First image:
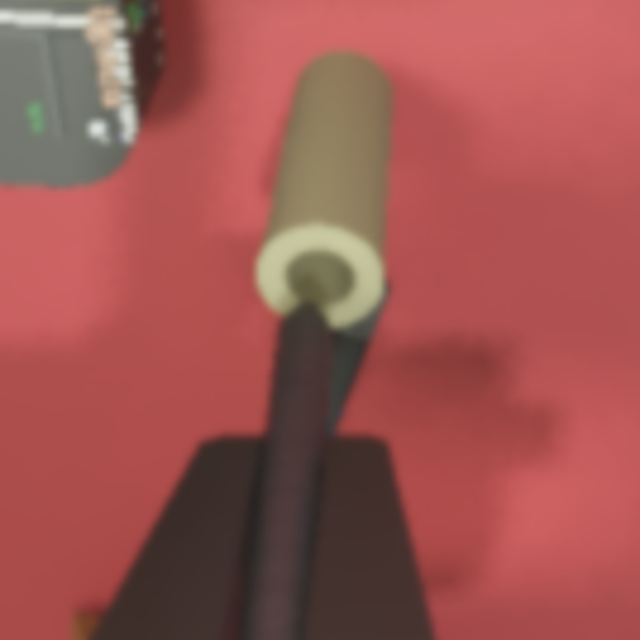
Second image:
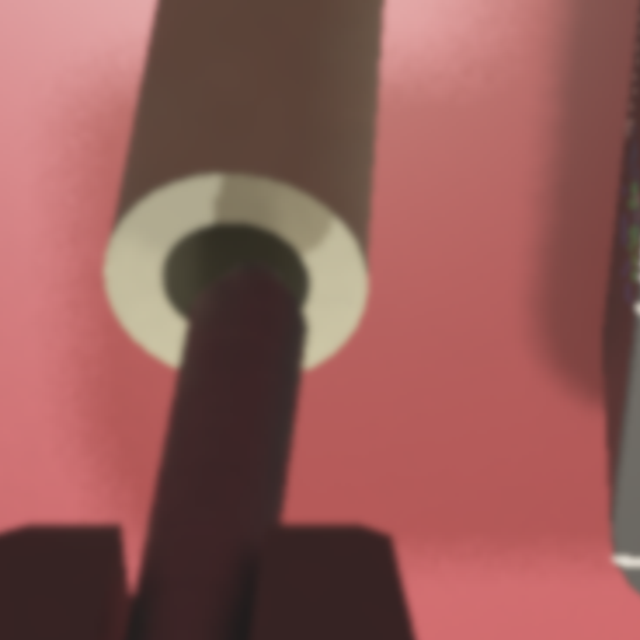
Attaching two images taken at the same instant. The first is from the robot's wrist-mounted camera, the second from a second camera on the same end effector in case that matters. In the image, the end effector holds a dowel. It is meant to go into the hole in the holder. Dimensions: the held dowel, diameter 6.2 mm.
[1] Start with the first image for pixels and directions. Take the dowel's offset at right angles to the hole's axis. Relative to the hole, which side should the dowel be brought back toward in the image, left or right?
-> Right

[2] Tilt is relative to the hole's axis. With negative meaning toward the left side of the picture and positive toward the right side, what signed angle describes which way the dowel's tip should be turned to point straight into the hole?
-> +1.6°

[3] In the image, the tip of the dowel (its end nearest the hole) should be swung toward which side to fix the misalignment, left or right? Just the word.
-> right

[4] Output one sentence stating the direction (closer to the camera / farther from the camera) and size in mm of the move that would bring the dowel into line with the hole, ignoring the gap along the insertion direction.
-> Move it 2.5 mm closer to the camera.

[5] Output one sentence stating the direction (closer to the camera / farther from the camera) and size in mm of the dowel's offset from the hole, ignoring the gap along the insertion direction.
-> The dowel is 2.5 mm farther from the camera.

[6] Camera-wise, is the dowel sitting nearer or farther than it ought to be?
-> farther
